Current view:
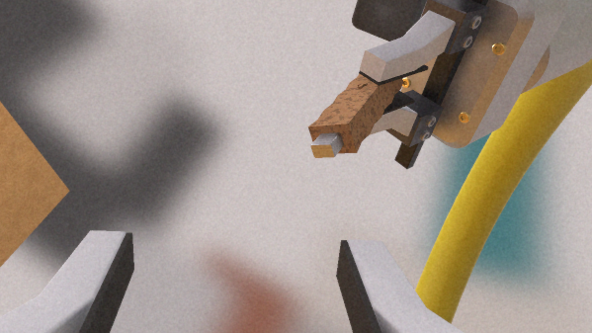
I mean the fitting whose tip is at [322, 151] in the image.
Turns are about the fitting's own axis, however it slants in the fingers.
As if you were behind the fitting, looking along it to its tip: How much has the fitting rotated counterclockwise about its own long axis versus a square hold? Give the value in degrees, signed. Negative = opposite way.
-31
